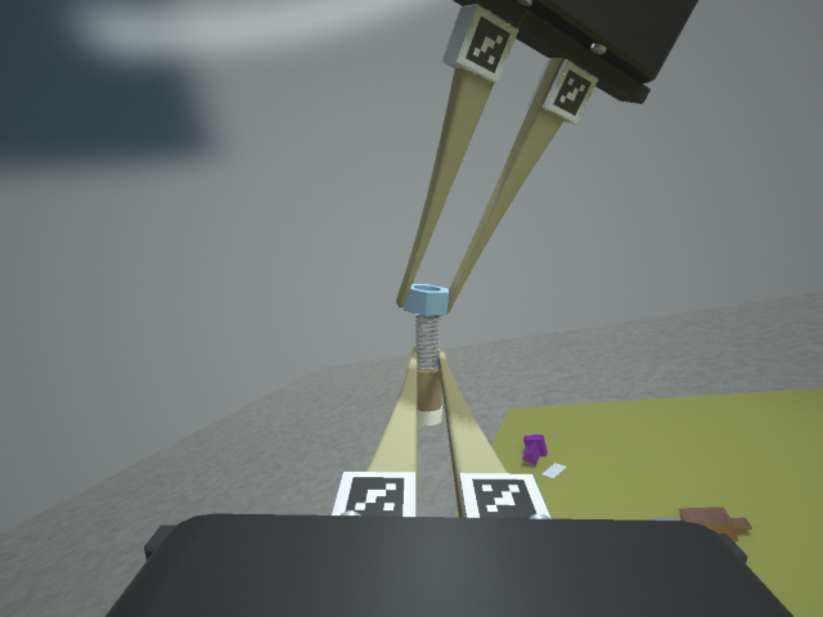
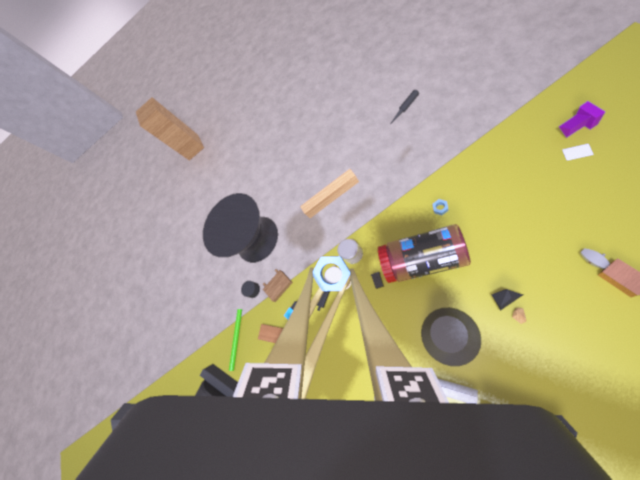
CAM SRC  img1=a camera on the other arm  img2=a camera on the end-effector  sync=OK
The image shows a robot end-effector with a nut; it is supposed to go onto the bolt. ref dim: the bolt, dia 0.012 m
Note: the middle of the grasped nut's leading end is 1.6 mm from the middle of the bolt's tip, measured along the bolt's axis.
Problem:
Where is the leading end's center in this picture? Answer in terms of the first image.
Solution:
(424, 310)
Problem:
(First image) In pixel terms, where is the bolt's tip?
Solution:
(427, 314)
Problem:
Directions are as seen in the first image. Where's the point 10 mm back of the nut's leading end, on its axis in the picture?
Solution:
(426, 288)
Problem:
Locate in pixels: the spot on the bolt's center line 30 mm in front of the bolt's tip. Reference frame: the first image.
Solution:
(428, 246)
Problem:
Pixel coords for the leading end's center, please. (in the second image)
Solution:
(332, 272)
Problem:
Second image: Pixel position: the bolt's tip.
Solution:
(333, 276)
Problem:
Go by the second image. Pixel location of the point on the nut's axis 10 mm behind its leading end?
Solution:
(330, 273)
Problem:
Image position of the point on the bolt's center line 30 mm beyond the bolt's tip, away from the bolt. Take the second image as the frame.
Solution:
(326, 272)
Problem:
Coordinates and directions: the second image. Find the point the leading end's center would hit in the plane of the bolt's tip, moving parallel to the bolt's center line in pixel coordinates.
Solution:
(333, 272)
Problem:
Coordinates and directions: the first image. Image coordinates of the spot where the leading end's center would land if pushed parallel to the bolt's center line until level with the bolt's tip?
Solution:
(424, 313)
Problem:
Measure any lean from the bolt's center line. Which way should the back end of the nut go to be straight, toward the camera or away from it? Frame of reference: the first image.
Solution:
Away from the camera, by 6°.
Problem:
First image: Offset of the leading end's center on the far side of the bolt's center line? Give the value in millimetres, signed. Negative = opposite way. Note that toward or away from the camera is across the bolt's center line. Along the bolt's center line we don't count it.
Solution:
2
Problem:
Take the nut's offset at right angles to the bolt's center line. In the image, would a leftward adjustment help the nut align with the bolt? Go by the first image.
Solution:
No
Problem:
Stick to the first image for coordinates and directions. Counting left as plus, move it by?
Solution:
-2 mm
